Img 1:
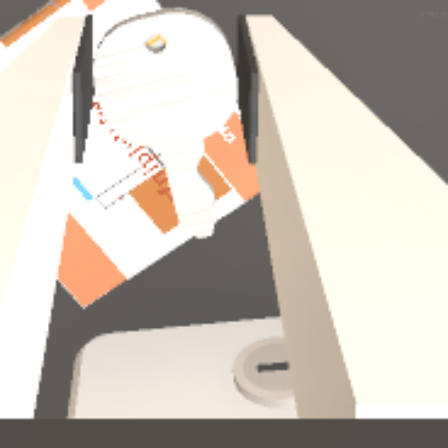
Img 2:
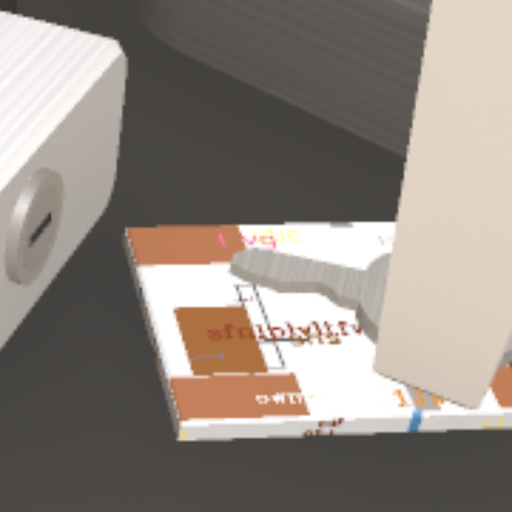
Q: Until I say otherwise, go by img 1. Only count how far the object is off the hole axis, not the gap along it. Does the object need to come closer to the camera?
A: Yes.

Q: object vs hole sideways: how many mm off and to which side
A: 12.2 mm, left

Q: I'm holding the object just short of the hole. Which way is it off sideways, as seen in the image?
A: Left.

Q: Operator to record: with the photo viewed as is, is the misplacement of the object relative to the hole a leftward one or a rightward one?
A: Leftward

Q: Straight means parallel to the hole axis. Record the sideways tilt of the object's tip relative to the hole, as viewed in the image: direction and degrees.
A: Right, 7°
